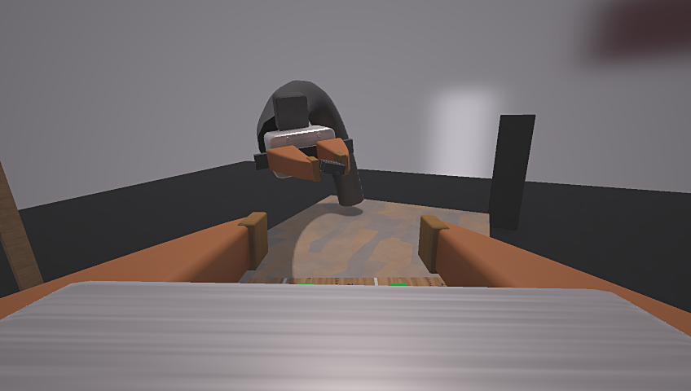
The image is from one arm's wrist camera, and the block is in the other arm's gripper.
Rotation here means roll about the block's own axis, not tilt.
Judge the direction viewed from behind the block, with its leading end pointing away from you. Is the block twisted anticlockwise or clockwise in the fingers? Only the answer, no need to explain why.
Anticlockwise

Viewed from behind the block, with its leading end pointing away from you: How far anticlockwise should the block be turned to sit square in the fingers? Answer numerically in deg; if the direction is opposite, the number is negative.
-19

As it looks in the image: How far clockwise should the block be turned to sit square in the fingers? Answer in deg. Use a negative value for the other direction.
-19

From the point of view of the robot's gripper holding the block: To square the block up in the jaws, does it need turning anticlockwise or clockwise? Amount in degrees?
Clockwise, 19°
